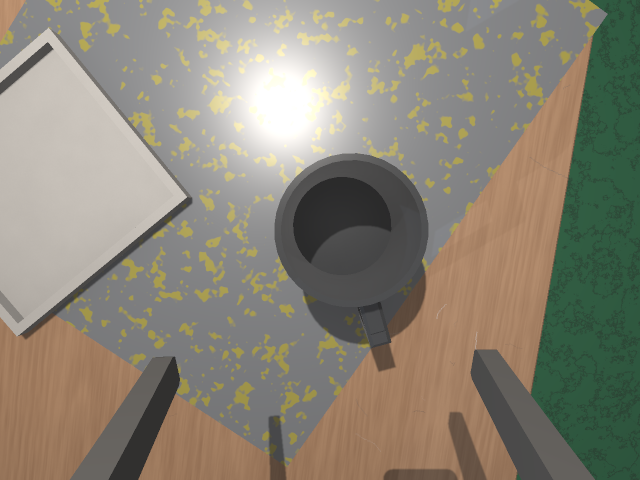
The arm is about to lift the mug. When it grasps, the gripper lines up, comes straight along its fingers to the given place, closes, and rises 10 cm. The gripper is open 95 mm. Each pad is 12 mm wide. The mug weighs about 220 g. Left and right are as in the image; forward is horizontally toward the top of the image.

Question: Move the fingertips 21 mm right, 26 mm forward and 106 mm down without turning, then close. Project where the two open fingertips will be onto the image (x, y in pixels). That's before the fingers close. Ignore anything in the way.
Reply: (277, 253) and (438, 249)

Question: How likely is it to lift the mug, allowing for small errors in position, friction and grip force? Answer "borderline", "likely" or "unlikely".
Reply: likely

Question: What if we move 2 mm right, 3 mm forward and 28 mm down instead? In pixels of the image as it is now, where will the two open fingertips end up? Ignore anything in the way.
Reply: (209, 331) and (450, 326)

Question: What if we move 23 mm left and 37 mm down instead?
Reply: (155, 332) and (381, 327)

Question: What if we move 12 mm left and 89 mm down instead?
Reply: (216, 304) and (387, 300)
